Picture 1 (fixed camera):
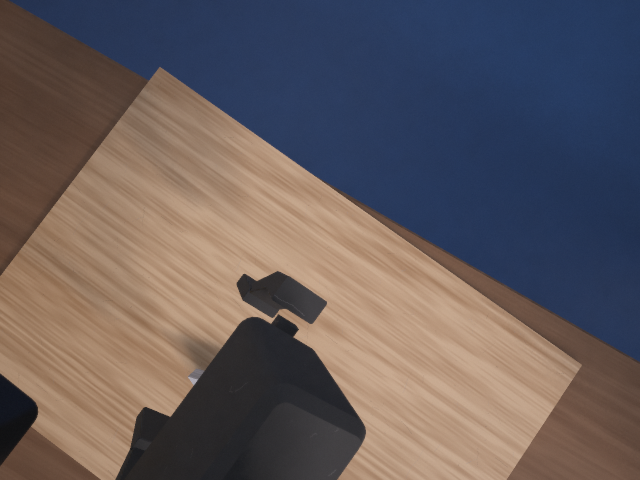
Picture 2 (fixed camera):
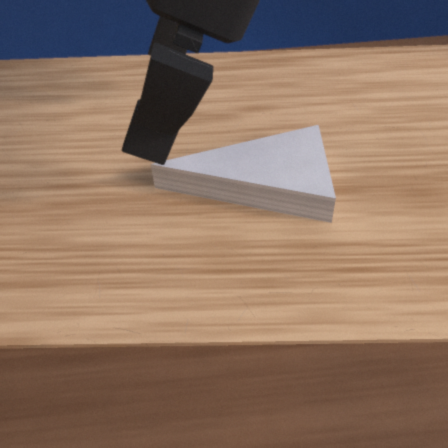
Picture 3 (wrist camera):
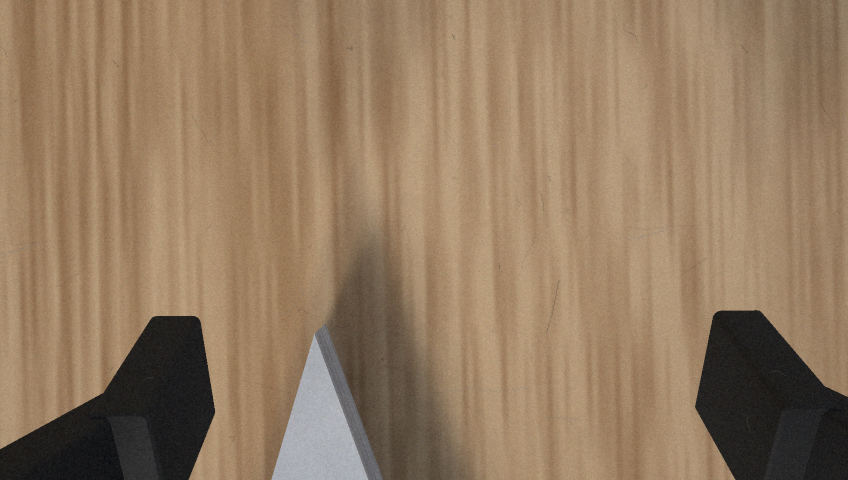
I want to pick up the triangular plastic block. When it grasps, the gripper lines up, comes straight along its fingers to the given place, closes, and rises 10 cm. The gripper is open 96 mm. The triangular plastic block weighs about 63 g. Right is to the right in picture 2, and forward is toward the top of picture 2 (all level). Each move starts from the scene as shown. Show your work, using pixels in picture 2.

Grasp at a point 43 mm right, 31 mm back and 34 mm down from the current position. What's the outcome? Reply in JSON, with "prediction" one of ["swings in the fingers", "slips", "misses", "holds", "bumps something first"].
Open fingertips: [228, 231] and [229, 128]
Their height above the table: 9 mm
Way in: clear.
The fingers overlap it by 16 mm from their tips.
Width at the pads: 41 mm
Once gripped, the pads press on it about 20° from head-on.
Weight: about 63 g
Center of mass: [267, 172]
The pads can hold that.
Answer: {"prediction": "holds"}

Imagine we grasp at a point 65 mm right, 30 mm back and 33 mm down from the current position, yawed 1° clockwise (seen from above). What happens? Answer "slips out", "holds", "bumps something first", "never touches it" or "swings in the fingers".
Open fingertips: [268, 228] and [263, 125]
Their height above the table: 10 mm
Way in: clear.
The fingers overlap it by 14 mm from their tips.
Width at the pads: 55 mm
Once gripped, the pads press on it about 20° from head-on.
Weight: about 63 g
Center of mass: [267, 172]
The pads can hold that.
Answer: holds

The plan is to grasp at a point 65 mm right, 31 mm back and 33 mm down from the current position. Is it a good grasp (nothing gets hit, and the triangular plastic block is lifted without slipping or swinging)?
Open fingertips: [268, 229] and [262, 125]
Their height above the table: 11 mm
Way in: clear.
The fingers overlap it by 14 mm from their tips.
Width at the pads: 55 mm
Once gripped, the pads press on it about 20° from head-on.
Weight: about 63 g
Center of mass: [267, 172]
The pads can hold that.
Answer: Yes

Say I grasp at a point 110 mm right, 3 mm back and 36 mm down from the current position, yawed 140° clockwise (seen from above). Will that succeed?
Open fingertips: [280, 115] and [392, 182]
Their height above the table: 7 mm
Way in: clear.
The fingers overlap it by 18 mm from their tips.
They meet a corner or a slope.
That's too steep for friction to hold.
Answer: No.

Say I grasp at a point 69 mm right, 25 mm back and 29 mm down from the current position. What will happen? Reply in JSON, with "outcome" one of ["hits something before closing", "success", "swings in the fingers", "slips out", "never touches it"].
Open fingertips: [275, 215] and [268, 115]
Their height above the table: 15 mm
Way in: clear.
The fingers overlap it by 9 mm from their tips.
Width at the pads: 56 mm
Once gripped, the pads press on it about 20° from head-on.
Weight: about 63 g
Center of mass: [267, 172]
The pads can hold that.
Answer: {"outcome": "success"}
